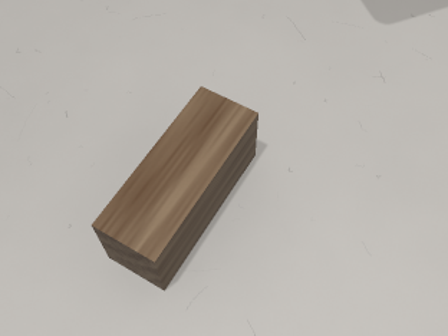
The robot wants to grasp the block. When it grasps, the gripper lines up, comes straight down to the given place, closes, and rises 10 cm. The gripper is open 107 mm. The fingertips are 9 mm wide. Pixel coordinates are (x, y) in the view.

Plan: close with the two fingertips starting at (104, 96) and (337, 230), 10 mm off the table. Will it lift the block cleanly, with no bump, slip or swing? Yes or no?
Yes
